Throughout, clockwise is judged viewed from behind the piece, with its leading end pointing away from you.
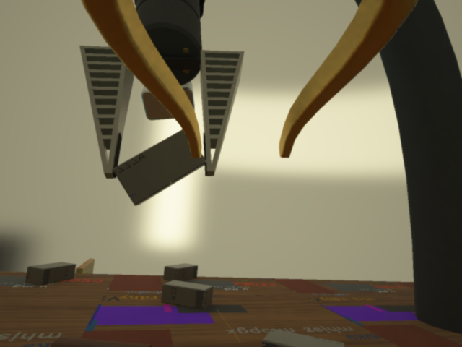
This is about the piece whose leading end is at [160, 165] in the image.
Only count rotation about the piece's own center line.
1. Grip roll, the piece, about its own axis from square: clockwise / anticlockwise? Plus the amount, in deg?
Clockwise, 30 degrees
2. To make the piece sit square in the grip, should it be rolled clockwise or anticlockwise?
Anticlockwise
